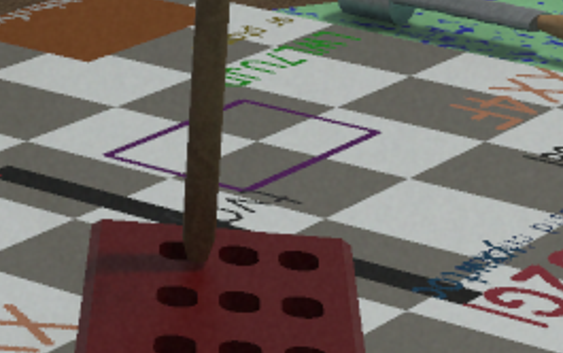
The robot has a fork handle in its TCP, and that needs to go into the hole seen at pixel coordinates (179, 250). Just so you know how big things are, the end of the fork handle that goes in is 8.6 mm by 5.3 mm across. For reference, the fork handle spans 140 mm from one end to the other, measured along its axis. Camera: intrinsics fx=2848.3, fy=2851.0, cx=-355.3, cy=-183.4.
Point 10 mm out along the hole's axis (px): (182, 192)
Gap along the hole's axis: 1 mm
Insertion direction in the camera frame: [-0.02, 0.98, 0.19]
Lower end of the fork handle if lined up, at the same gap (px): (179, 245)
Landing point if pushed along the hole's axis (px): (197, 262)
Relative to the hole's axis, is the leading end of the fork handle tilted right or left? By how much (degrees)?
0°
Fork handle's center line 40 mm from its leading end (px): (211, 19)
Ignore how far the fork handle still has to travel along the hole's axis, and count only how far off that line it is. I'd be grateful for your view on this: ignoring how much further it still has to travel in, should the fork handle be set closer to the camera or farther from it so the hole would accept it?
farther
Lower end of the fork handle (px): (197, 257)
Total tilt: 0°
